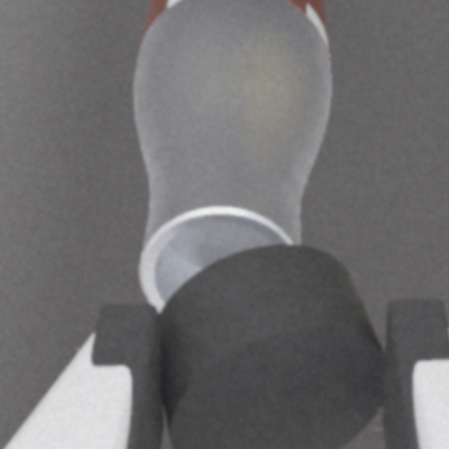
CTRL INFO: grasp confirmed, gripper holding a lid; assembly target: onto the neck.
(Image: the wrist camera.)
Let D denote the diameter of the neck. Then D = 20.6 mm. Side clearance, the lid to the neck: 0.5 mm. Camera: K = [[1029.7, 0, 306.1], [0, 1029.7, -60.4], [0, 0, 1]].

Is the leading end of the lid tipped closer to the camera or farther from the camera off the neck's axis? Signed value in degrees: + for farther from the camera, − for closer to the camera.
-7.6
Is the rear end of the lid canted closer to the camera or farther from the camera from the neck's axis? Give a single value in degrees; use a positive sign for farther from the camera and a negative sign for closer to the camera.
7.6
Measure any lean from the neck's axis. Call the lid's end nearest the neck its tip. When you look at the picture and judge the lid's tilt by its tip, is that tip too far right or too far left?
The tip is too far left.
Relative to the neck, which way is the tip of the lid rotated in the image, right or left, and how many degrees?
Left, 15.2 degrees
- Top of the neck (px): [220, 276]
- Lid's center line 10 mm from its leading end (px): [277, 390]
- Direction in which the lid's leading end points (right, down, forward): [-0.28, -0.50, 0.82]
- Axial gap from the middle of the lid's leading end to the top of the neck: 7.5 mm
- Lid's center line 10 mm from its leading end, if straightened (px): [254, 384]
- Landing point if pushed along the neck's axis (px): [256, 276]
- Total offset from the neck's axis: 4.6 mm
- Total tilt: 17.0°
